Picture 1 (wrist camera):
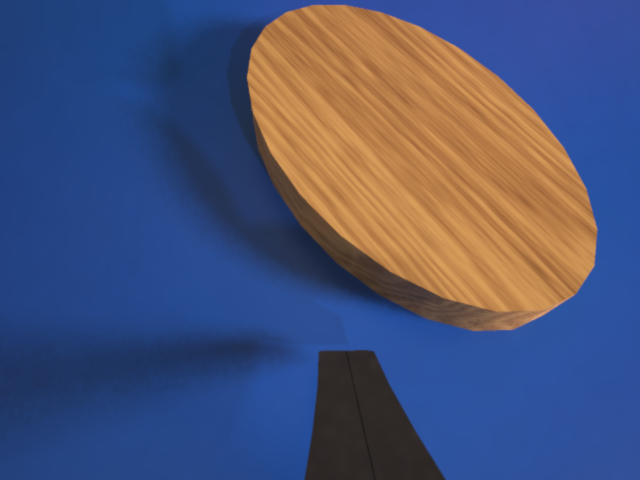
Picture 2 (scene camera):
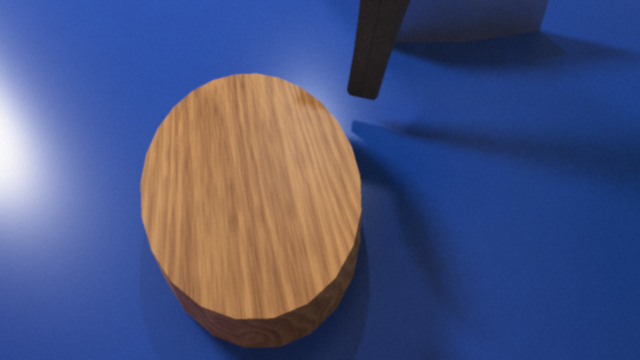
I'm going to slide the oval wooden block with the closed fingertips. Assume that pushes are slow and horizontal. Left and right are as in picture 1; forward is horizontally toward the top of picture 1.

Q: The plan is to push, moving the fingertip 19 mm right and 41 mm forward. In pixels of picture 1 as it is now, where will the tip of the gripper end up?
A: [410, 212]

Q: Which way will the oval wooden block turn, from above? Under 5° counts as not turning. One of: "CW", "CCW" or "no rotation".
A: CCW

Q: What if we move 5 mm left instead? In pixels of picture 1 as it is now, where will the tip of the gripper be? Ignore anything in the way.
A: [325, 358]
